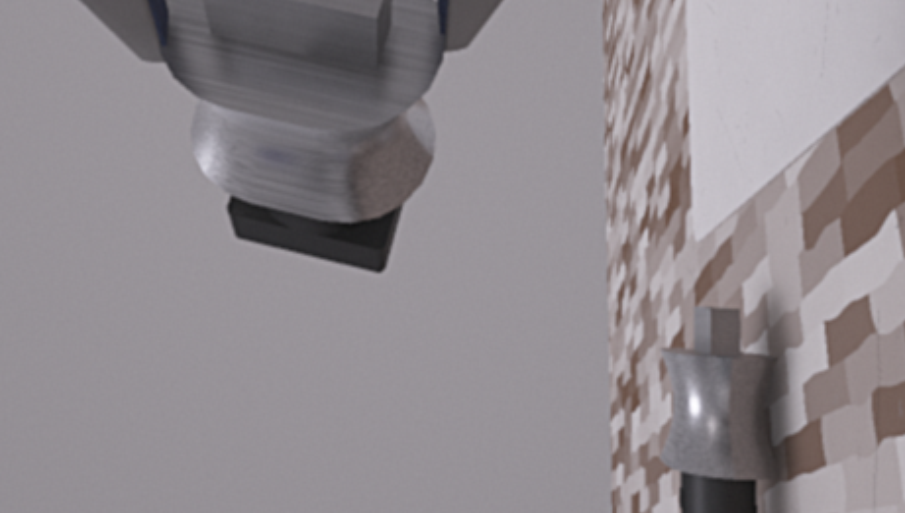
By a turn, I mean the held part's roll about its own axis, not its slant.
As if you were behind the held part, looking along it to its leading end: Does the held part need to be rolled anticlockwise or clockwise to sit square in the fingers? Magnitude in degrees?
18° anticlockwise

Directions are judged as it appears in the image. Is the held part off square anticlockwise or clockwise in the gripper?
Clockwise

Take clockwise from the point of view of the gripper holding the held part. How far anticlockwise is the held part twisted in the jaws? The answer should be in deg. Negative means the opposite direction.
-18

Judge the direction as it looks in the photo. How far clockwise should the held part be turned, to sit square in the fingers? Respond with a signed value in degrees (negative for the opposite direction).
-18
